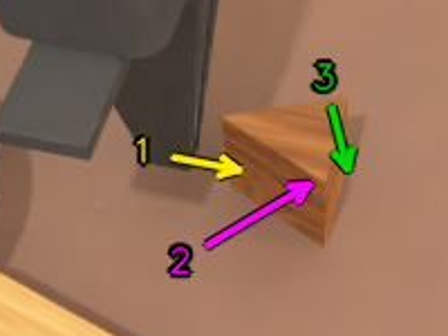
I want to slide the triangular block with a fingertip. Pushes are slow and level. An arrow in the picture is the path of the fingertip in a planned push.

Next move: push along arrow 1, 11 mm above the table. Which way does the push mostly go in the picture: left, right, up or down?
right

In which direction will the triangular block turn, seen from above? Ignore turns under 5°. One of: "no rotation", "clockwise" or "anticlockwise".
no rotation
